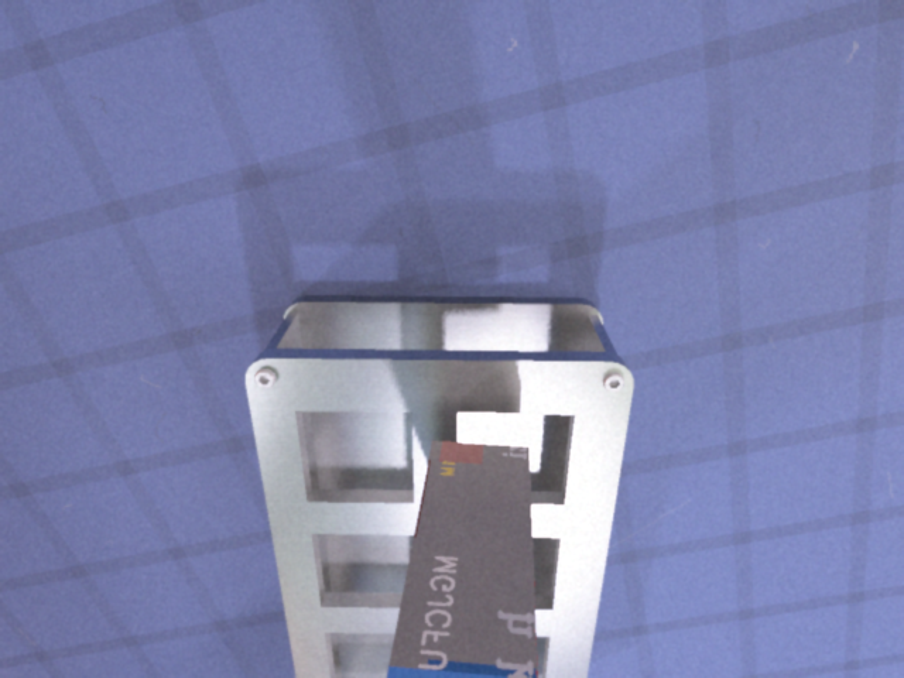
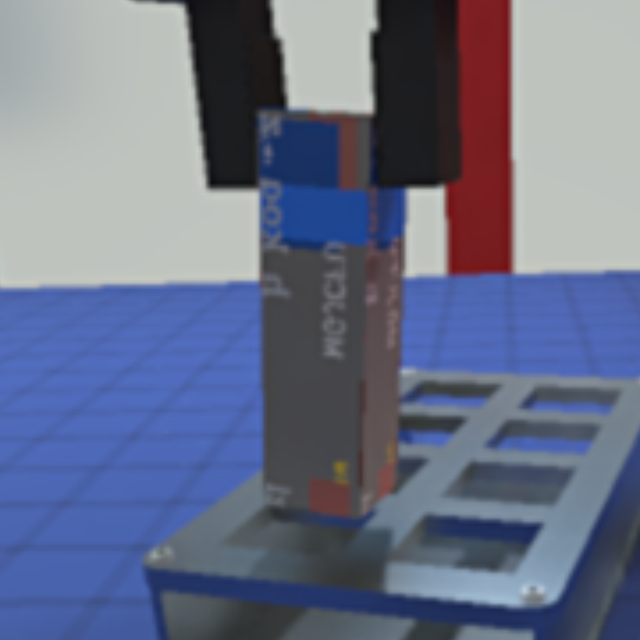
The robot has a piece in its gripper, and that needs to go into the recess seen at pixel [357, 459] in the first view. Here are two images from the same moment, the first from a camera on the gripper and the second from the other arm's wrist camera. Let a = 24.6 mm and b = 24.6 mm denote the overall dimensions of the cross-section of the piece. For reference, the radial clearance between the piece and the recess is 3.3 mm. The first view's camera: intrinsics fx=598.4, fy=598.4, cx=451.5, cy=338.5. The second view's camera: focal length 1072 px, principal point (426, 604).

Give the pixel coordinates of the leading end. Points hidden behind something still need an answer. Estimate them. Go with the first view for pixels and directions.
(479, 479)
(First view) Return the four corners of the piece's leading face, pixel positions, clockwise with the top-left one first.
(434, 441), (526, 446), (521, 515), (435, 509)
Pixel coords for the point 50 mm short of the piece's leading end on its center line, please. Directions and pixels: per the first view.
(466, 658)
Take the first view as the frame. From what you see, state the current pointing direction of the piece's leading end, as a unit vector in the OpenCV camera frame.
[0.09, -0.47, 0.88]
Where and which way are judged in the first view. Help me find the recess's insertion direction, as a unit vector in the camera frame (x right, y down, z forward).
[0.01, -0.44, 0.90]
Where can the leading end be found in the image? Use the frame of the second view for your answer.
(332, 496)
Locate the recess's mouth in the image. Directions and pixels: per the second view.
(466, 541)
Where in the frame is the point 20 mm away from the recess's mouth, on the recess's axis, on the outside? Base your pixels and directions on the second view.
(464, 462)
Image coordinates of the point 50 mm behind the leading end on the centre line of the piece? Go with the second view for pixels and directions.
(334, 286)
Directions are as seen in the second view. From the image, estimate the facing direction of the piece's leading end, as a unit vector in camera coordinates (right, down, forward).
[-0.05, 0.90, 0.43]
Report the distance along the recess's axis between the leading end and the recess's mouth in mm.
9.3 mm
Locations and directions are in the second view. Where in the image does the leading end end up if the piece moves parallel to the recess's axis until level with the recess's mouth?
(334, 531)
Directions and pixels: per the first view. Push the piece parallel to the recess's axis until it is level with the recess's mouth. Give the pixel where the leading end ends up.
(478, 457)
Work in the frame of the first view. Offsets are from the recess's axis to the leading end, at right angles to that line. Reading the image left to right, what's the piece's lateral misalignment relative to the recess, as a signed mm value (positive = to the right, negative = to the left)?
+33.4 mm
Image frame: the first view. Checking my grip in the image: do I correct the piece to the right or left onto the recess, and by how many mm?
Left, 33.4 mm
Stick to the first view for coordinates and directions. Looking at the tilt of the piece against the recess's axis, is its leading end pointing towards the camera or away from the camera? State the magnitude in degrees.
towards, 3°
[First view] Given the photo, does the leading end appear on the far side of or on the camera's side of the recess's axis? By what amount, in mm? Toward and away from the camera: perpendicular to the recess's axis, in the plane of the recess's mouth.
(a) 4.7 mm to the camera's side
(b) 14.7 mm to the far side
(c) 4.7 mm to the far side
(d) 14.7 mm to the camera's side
a
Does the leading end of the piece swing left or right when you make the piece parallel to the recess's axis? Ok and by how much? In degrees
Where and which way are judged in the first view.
left, 4°
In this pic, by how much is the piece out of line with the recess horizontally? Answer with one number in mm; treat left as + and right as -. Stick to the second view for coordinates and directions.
+32.0 mm
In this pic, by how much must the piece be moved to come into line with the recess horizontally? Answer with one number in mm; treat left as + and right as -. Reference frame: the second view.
-32.0 mm
